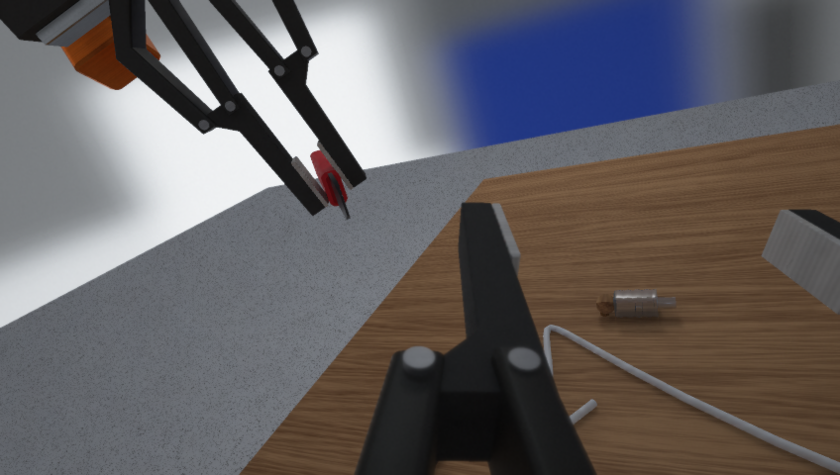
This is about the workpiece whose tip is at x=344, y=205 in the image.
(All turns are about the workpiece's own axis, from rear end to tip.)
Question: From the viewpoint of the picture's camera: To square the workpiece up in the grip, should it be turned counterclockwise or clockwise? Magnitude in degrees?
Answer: Counterclockwise, 17.9 degrees
